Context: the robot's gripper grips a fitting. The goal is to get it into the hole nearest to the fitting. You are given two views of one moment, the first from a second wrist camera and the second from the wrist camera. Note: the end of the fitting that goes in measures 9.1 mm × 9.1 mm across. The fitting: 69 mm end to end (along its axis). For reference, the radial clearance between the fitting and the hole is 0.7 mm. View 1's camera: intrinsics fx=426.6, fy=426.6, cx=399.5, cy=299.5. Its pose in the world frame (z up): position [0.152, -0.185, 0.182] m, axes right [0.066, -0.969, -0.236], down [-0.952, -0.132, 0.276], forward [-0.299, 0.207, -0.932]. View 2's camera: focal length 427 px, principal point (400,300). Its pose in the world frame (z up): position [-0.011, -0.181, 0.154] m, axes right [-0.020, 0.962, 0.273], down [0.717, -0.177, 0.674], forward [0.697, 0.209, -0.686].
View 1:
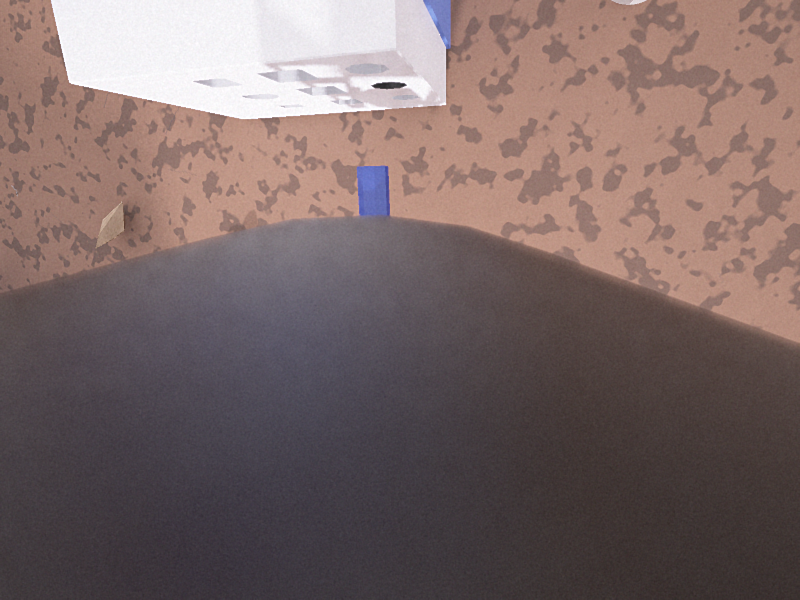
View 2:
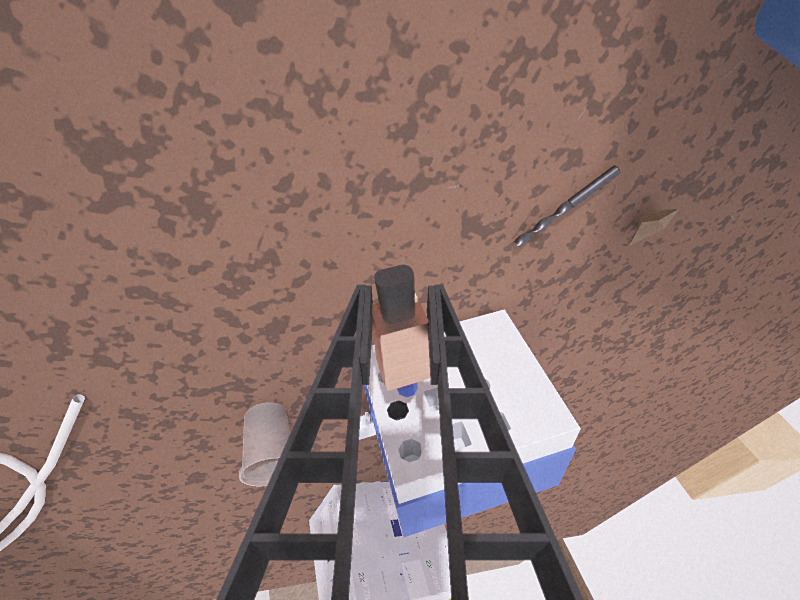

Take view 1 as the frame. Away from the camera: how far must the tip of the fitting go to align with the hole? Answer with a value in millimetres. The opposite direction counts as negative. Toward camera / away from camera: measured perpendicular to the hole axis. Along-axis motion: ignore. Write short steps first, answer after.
View 1: tip at (372,166), hole at (389,85)
View 2: tip at (407,388), hole at (397,410)
Let g be the gap along the axis, d the offset away from view 1's camera, and s the offset to the right in view 1
s ≈ -6.0 mm
In view 1 it looks 22.1 mm out along the axis: 0.98 g + 0.18 d = 22.1
In view 2 it looks 8.8 mm out along the axis: 0.5 g + 0.86 d + 0.12 s = 8.8
Solving: g = 23.0 mm, d = -2.3 mm
Final answer: +2.3

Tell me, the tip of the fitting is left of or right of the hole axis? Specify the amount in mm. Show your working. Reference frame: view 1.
Tip at (372,166), hole at (389,85)
Gap along the axis ≈ 23.0 mm
Pushed straight in, it lands at (368,84)
Its miss has a component of 20.3 px left
Scale that way ≈ 3.37 px/mm
Offset = 20.3 / 3.37 = 6.0 mm
Final answer: left, 6.0 mm
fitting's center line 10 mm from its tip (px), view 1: (374,199)
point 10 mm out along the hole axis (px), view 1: (390,121)
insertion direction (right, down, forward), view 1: [-0.03, -0.96, -0.28]
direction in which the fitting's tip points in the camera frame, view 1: [-0.03, -0.96, -0.28]
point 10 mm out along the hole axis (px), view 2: (396,399)
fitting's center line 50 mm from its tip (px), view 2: (398,313)
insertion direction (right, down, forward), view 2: [0.08, 0.70, 0.71]
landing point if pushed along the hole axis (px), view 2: (410,414)

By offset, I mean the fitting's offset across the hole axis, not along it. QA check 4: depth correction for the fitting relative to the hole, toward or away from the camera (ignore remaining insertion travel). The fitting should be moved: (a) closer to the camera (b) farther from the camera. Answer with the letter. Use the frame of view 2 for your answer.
b

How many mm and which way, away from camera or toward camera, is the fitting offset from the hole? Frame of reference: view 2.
3.0 mm toward the camera.
